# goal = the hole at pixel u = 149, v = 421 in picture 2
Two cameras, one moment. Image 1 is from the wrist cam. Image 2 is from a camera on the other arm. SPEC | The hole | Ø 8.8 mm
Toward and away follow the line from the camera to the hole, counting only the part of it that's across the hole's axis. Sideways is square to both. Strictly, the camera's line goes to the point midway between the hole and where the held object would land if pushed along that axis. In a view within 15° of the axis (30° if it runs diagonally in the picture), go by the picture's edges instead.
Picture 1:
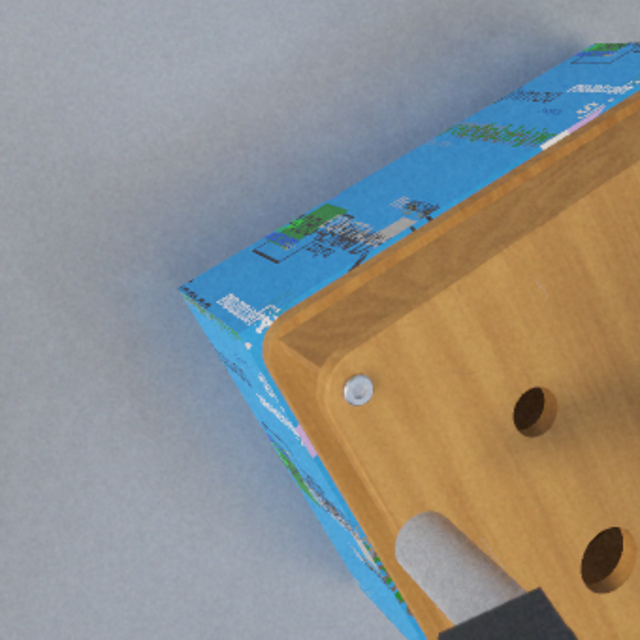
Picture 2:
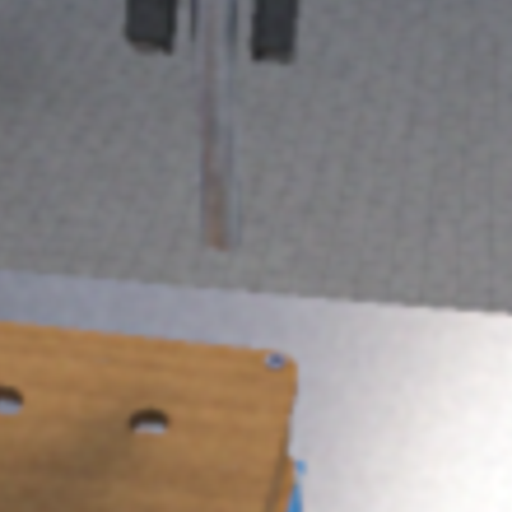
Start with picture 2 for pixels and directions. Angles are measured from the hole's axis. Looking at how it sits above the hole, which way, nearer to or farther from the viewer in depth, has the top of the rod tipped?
Away from the viewer
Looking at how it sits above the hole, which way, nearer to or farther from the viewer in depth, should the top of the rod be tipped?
Toward the viewer
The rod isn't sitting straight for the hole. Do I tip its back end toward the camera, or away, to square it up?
Toward
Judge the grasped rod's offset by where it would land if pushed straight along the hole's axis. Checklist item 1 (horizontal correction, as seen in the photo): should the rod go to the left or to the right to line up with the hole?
Left
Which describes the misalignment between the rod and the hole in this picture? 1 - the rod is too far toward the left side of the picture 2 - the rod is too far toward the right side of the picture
2
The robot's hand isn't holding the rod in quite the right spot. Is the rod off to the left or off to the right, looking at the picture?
It's off to the right.
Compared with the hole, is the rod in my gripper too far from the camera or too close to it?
It's too far from the camera.
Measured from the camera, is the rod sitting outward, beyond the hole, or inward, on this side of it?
Outward
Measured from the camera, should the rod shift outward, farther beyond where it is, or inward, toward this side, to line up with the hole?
Inward
